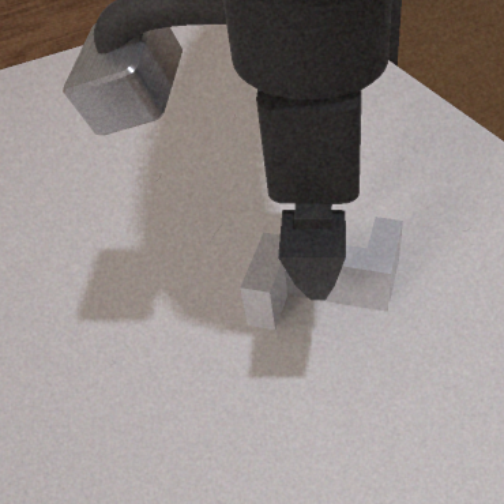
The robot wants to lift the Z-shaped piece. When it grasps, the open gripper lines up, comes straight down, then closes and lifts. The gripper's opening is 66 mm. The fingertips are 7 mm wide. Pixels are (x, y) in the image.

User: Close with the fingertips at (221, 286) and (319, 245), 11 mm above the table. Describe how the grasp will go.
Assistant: It slips out as the fingers close.
